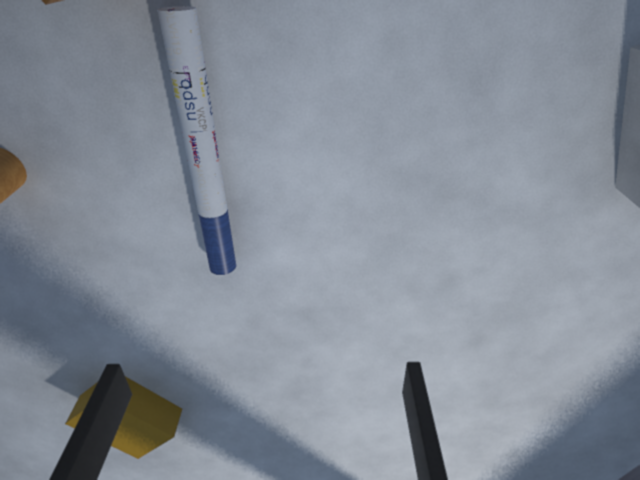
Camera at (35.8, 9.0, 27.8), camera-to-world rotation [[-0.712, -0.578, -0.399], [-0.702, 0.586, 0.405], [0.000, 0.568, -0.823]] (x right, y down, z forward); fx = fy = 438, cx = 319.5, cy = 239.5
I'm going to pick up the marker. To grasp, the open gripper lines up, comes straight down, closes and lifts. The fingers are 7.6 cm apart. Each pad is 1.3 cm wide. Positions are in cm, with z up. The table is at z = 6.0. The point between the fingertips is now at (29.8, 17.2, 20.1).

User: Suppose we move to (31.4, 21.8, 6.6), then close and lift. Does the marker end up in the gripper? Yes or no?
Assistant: Yes
